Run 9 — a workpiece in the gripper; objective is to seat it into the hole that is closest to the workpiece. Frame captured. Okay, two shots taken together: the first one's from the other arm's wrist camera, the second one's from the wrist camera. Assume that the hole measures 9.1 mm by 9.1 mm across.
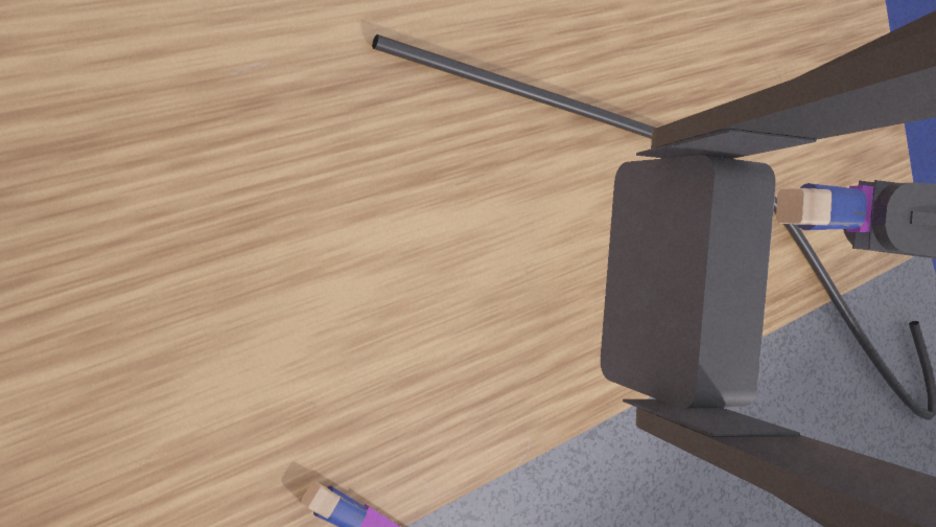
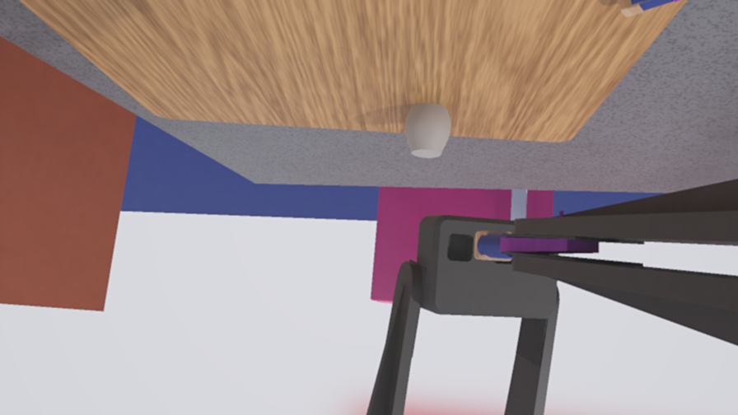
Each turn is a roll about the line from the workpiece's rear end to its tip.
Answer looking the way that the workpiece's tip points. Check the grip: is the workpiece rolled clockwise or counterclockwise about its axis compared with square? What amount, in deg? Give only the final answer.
0 deg

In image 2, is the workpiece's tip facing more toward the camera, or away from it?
Away
